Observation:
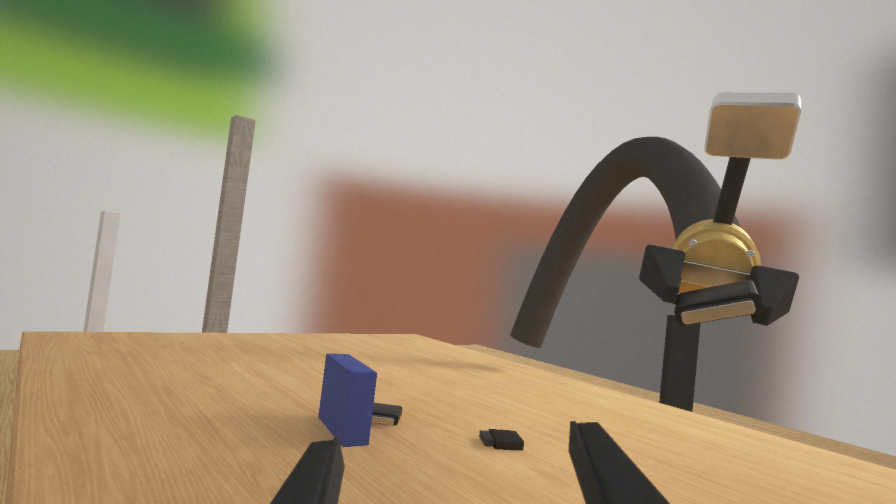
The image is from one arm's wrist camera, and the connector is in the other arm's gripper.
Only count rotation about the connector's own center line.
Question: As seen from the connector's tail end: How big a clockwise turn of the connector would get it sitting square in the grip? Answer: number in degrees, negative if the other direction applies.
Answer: -27
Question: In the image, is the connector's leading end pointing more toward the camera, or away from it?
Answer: Toward
